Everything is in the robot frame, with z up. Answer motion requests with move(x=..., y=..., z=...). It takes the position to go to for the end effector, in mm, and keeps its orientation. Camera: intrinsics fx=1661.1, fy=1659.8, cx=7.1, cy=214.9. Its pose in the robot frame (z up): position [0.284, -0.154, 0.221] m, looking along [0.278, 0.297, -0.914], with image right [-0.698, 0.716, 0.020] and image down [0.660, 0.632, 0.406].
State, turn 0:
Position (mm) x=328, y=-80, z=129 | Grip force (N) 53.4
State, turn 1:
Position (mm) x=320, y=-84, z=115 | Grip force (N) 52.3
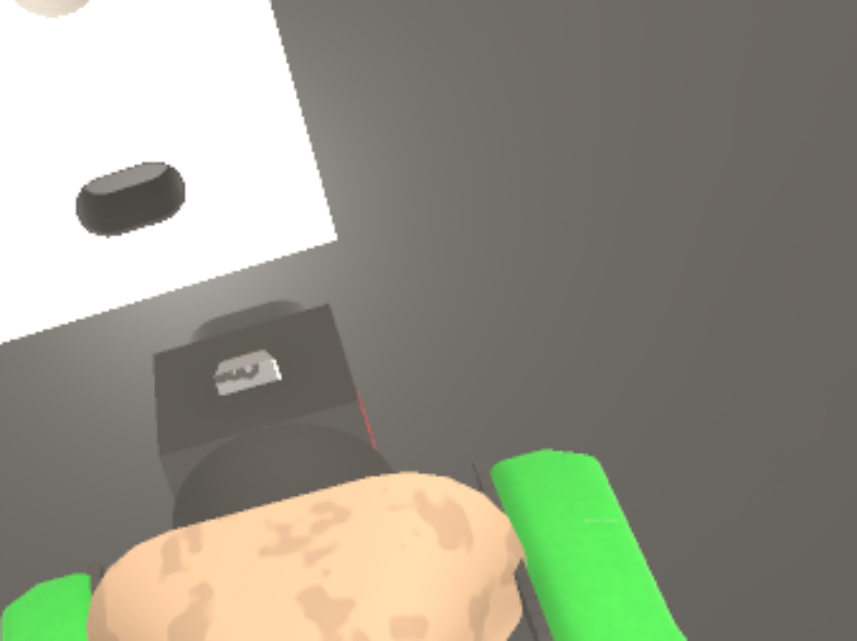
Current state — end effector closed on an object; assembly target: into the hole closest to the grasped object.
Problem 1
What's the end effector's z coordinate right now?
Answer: 115
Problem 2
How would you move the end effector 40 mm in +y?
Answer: move(x=320, y=-44, z=115)
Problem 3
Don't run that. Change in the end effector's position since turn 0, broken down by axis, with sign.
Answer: x=-8, y=-4, z=-14
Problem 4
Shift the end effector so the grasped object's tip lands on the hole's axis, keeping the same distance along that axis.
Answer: move(x=331, y=-83, z=115)
